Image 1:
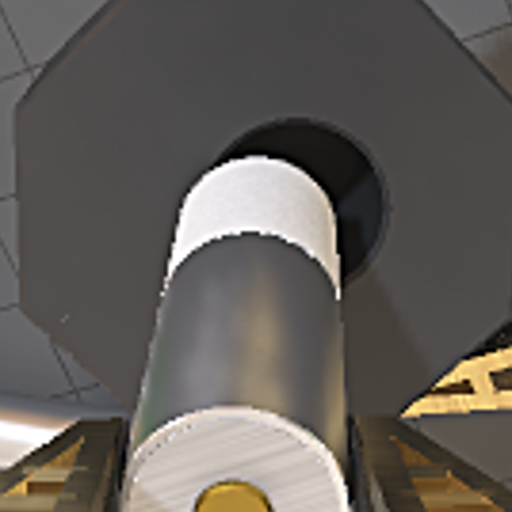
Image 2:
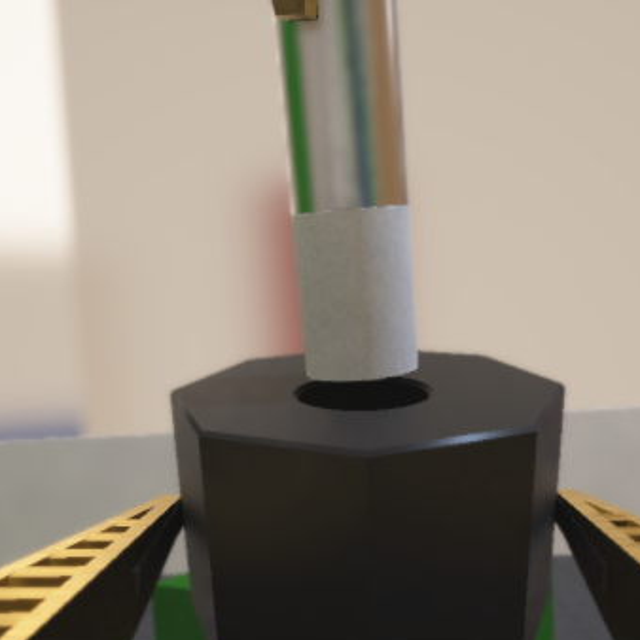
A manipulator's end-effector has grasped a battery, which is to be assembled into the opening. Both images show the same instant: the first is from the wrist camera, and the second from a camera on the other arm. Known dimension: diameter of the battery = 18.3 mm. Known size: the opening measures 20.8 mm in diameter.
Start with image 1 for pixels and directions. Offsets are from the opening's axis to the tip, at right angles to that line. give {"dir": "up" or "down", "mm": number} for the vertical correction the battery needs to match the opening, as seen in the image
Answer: {"dir": "up", "mm": 2}
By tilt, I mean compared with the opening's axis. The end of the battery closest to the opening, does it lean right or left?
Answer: It leans right.
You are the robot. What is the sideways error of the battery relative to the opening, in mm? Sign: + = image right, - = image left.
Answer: -5 mm
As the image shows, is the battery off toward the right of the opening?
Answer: No
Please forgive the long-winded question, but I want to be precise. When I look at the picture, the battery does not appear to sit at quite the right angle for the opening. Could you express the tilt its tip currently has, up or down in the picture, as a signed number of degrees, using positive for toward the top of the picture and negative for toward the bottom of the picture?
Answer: +5°
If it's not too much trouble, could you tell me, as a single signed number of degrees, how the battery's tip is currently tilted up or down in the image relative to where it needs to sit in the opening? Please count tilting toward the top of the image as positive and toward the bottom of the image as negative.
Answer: +5°
